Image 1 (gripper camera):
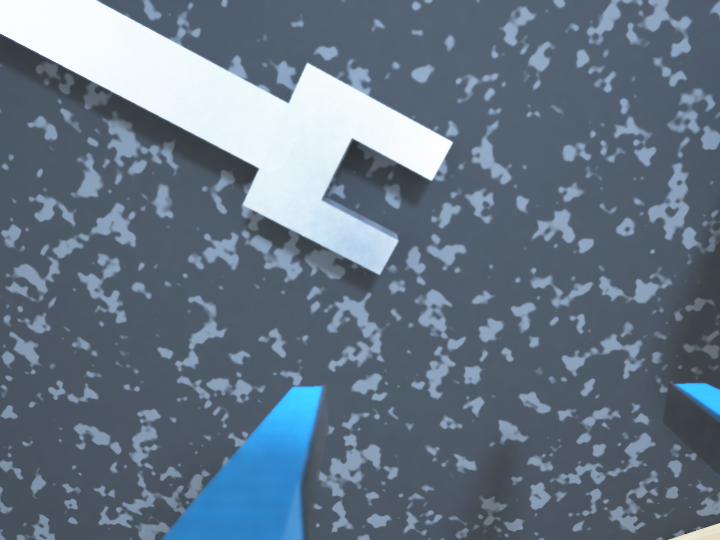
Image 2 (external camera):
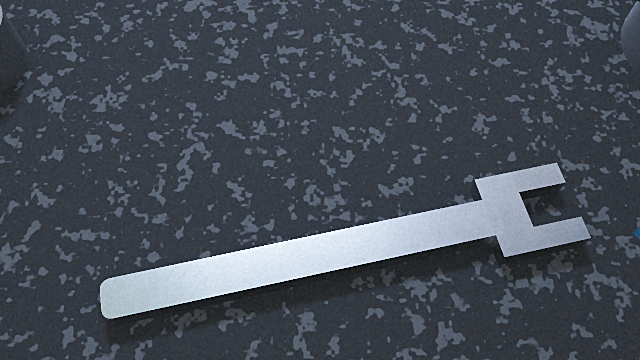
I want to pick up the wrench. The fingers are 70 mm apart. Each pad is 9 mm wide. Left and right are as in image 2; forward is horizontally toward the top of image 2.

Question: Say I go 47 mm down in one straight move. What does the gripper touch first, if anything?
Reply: Nothing
